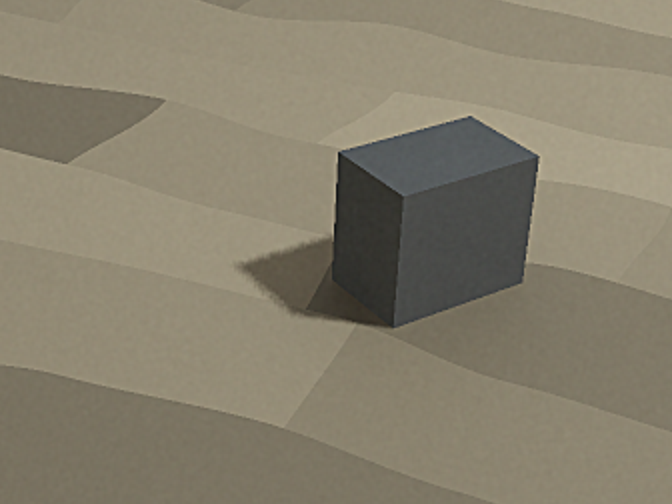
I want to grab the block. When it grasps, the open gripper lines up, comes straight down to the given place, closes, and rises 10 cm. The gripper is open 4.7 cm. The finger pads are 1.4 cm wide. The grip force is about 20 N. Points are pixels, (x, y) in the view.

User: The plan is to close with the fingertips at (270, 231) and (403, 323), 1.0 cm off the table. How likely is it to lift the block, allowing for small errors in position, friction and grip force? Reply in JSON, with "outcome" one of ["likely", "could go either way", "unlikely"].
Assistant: {"outcome": "could go either way"}
